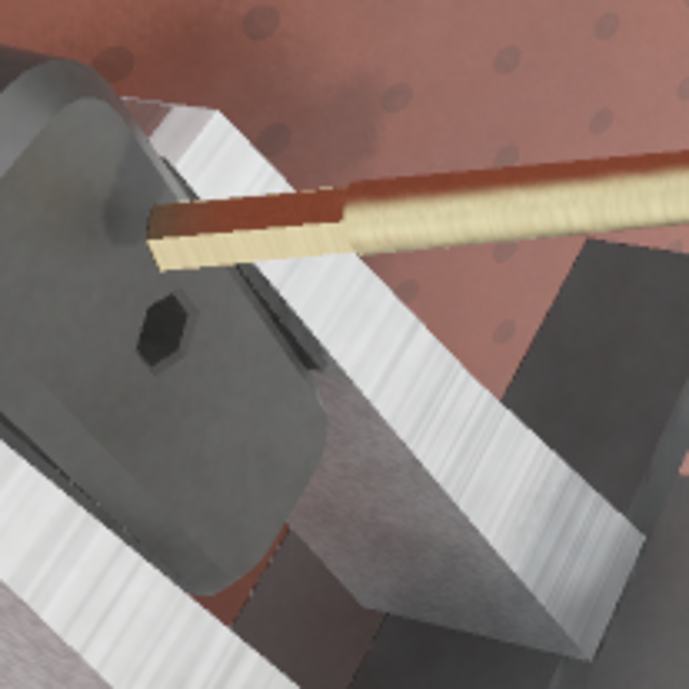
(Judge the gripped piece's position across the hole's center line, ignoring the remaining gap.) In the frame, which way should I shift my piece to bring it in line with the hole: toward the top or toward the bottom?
bottom
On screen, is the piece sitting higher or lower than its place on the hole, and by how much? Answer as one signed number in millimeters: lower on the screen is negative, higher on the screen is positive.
+4.7 mm
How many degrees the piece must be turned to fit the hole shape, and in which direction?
18° counterclockwise
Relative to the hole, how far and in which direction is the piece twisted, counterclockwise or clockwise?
It's twisted 18° clockwise.
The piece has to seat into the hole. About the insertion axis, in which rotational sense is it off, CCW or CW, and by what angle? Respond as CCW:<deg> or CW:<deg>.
CW:18
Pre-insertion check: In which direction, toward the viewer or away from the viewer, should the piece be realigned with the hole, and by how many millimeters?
Away from the viewer, 5.6 mm
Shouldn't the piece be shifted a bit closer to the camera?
No
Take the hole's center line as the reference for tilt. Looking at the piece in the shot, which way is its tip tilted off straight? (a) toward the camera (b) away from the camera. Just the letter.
a
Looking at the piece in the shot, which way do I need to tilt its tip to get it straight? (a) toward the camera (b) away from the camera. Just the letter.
b
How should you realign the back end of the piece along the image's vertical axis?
Tilt it down
